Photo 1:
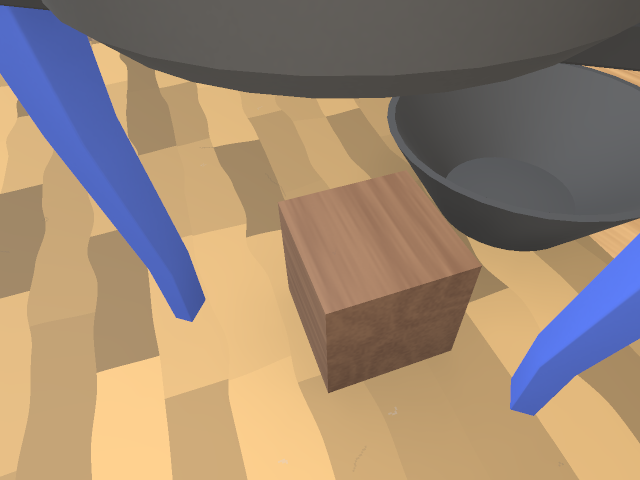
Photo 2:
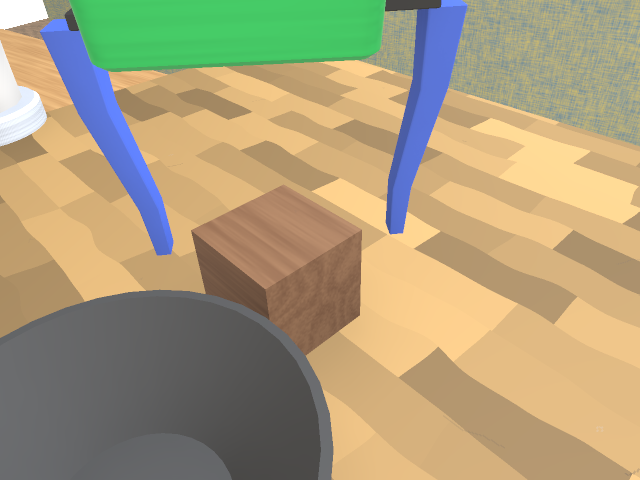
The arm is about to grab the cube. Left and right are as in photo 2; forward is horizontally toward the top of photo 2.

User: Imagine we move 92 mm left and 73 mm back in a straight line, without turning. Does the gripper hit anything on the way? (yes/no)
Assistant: yes
